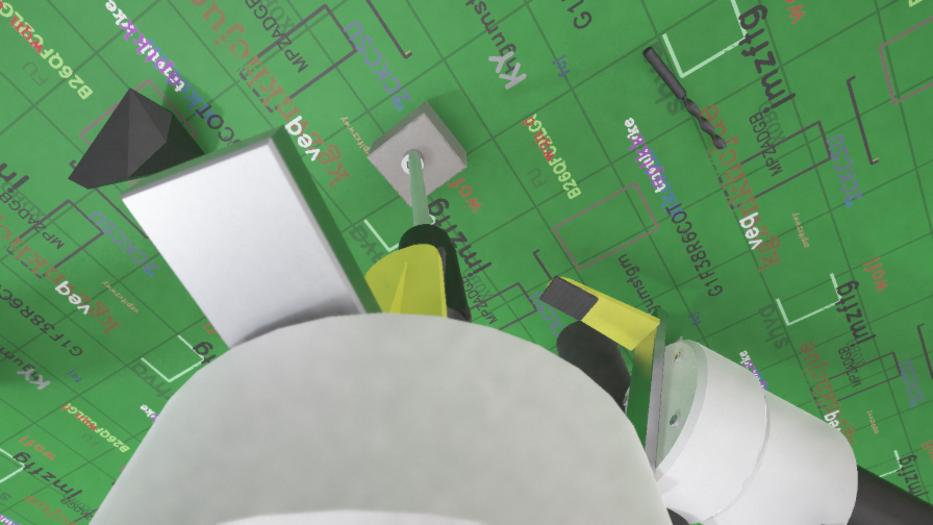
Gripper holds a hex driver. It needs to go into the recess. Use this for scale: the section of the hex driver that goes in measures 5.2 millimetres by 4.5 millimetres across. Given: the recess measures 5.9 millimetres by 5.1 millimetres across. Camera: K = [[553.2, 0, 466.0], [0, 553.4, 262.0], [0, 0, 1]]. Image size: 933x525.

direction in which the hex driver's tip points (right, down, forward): [-0.12, -0.48, 0.87]
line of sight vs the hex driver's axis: 18°

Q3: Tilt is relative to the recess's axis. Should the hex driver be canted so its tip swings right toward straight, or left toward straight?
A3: Right

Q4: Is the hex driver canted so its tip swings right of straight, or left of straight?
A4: Left
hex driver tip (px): [414, 156]
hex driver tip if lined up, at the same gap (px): [408, 184]
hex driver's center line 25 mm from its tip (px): [416, 178]
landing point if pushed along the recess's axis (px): [417, 138]
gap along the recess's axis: 25 mm

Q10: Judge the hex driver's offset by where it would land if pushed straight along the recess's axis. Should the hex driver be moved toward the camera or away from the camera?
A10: away from the camera

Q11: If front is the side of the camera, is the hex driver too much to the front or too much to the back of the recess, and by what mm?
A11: Too much to the front, 12 mm.

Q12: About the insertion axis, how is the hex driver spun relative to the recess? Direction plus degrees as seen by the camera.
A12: CW 17°

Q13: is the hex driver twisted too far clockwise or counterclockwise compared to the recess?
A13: clockwise
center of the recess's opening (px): [412, 164]

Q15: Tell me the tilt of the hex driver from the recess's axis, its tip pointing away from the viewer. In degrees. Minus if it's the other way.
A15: 2

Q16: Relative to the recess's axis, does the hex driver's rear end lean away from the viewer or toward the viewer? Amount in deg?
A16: 2° toward
